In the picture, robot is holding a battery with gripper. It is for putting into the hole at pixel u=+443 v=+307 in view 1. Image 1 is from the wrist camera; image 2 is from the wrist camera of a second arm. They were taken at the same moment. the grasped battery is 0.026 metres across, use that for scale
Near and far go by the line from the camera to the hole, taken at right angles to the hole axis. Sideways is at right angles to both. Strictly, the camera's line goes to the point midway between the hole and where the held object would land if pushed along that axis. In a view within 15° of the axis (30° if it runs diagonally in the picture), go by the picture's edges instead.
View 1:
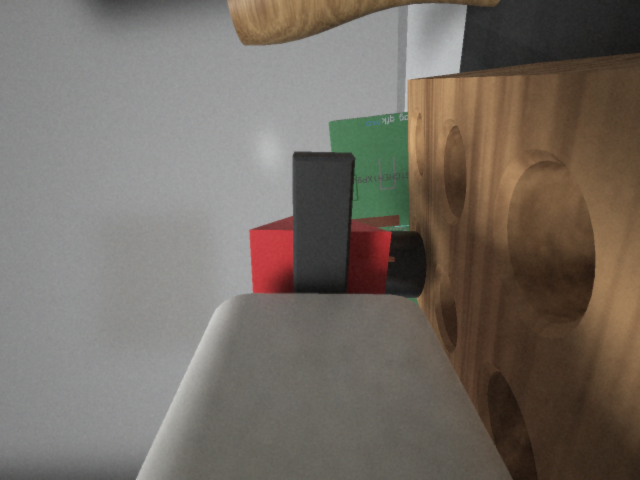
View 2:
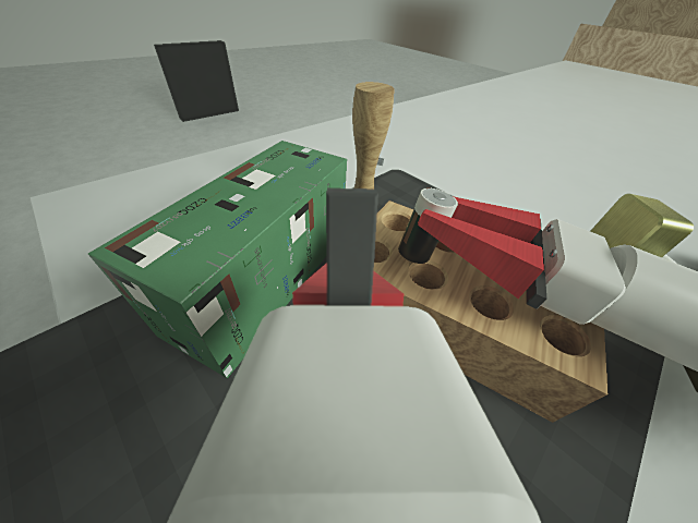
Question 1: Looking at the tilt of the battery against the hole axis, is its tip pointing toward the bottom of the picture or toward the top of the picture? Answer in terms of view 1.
Down
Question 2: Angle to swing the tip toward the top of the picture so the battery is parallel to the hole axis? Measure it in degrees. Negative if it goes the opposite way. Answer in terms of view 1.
4
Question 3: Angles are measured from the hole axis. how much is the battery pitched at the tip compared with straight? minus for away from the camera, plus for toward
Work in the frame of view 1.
-8°
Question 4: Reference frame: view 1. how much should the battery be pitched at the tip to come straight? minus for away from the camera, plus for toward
+8°
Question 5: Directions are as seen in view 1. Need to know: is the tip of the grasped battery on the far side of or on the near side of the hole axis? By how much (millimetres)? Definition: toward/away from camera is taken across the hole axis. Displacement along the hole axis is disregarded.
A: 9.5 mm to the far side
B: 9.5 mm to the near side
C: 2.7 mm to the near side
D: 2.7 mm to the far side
A
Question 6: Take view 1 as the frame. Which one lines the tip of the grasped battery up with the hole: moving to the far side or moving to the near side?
Near side
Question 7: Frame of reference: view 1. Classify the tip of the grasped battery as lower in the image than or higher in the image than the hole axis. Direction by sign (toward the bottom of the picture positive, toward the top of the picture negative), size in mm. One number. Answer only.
-16.3
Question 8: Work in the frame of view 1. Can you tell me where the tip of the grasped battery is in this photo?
[415, 264]
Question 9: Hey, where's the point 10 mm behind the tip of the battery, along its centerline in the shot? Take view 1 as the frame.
[390, 264]
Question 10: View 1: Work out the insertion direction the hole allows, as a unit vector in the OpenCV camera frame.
[0.99, -0.08, -0.10]
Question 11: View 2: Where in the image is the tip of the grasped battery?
[413, 252]
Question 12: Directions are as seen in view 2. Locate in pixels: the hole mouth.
[428, 273]
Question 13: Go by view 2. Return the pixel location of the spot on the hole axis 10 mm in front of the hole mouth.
[431, 265]
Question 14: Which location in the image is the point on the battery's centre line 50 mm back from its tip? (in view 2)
[439, 197]
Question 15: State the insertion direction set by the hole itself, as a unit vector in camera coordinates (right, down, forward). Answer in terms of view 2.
[-0.06, 0.70, 0.71]
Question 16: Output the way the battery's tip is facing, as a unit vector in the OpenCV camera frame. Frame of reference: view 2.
[-0.20, 0.74, 0.64]
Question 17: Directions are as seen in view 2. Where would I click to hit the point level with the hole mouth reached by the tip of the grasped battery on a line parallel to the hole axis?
[412, 258]
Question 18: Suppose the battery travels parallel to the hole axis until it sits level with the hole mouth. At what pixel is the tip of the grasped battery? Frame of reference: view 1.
[432, 263]
